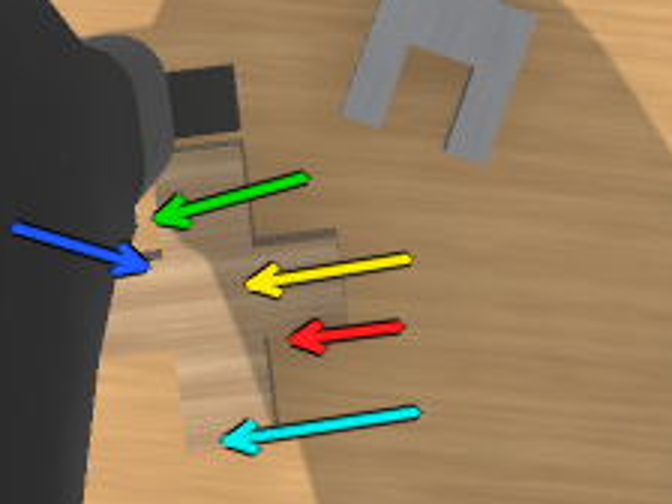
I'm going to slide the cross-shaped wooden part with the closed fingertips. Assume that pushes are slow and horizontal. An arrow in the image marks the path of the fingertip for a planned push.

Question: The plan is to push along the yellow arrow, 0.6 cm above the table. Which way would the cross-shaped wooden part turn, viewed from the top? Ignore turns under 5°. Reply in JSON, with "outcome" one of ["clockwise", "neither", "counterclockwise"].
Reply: {"outcome": "neither"}
